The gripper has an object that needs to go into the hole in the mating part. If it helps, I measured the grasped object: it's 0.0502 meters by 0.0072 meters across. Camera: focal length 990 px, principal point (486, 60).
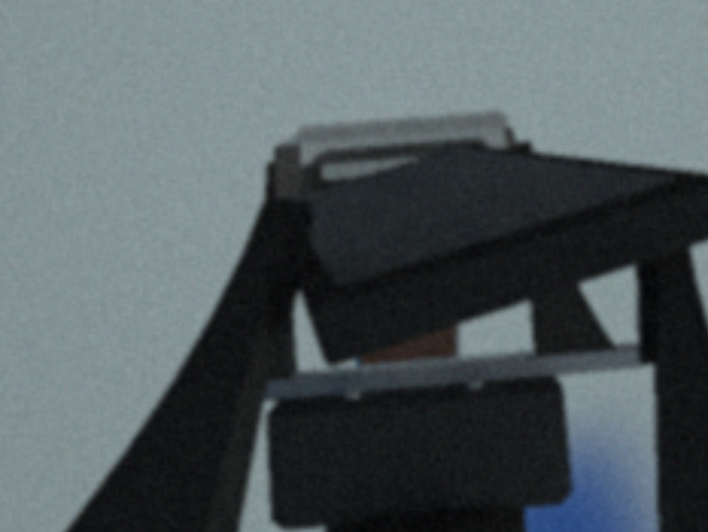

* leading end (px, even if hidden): (377, 186)
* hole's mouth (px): (396, 176)
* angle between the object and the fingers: 56°
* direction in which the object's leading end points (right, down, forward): [-0.24, 0.05, 0.97]
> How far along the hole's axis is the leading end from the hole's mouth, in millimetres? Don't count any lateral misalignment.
Hard to tell when looking along the axis: about 19 to 47 mm. A side view would help.
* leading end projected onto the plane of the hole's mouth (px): (386, 170)
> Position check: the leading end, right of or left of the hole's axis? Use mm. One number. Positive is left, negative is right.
2.9
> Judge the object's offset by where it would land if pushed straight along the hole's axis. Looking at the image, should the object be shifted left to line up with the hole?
No
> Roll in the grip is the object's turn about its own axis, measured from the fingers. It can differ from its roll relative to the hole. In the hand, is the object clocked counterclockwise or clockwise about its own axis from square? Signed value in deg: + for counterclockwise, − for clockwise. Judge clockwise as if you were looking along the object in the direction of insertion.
18
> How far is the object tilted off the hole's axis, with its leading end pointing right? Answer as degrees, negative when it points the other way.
-12
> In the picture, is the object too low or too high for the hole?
It's too high in the picture.
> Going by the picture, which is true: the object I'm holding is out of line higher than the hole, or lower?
higher
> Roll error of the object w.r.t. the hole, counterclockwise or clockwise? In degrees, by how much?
counterclockwise, 10°
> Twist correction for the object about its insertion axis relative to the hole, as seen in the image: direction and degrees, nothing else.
clockwise 10°
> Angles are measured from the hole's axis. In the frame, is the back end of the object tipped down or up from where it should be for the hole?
up
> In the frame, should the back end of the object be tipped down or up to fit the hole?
down
